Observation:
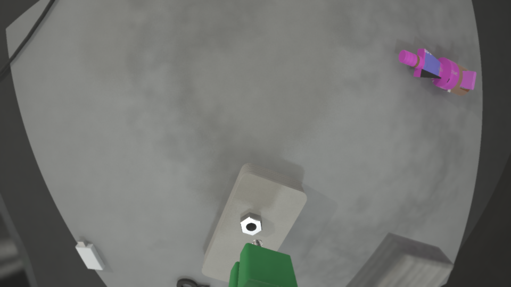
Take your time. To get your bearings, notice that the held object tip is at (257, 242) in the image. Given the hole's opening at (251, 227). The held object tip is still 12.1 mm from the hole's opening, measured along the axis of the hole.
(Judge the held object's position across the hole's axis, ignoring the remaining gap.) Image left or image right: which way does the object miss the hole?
Image right
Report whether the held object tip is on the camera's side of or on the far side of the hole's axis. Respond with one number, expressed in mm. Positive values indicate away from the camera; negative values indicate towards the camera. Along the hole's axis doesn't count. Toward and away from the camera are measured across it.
1.0
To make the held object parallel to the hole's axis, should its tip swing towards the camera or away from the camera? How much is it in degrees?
Hard to tell from this view: probably between 9° towards and 34° away. I'd look again from closer, or from another side.
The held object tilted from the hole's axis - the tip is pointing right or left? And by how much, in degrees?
Unclear from this view: somewhere between 42° left and 0°. A closer look or another angle would help.
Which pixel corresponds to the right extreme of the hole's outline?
(256, 226)
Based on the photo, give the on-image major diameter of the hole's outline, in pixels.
11
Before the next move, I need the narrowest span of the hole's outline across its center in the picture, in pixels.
8
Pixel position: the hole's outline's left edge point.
(245, 227)
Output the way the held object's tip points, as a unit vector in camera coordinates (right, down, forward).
[-0.12, -0.26, 0.96]
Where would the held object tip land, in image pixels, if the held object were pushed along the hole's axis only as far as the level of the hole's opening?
(256, 228)
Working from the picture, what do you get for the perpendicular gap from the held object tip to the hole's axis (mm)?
2.8
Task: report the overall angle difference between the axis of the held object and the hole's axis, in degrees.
5
